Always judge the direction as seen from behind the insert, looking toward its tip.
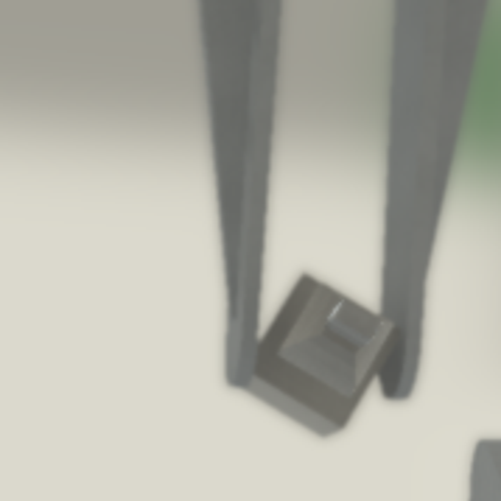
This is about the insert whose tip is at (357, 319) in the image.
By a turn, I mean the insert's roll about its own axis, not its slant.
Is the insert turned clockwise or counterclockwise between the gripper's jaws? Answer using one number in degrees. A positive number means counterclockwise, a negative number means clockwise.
27
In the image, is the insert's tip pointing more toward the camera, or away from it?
Toward
